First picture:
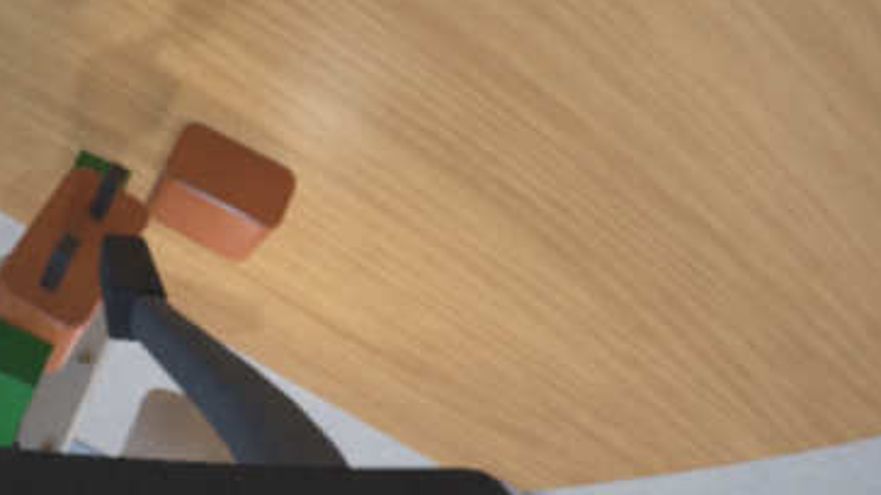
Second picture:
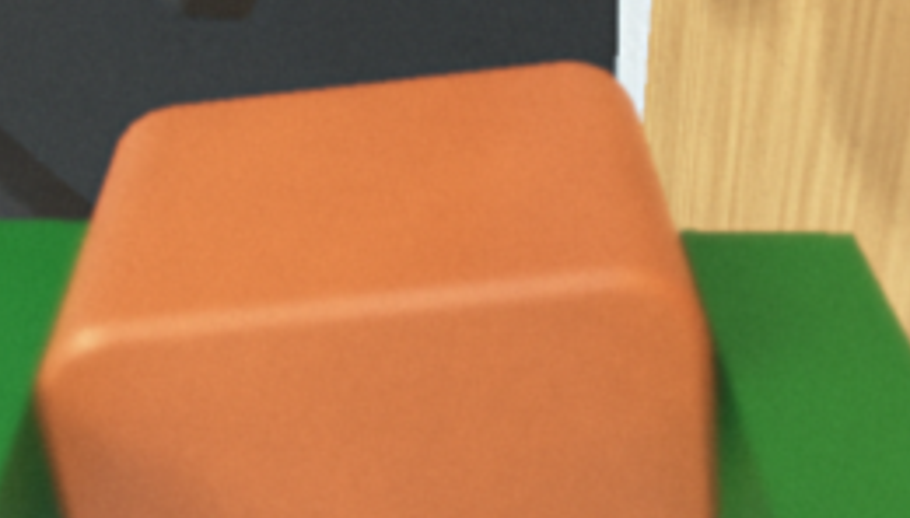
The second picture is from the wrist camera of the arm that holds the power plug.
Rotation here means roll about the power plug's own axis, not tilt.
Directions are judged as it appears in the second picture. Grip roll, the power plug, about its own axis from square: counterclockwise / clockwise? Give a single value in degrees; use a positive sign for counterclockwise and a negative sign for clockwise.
+8
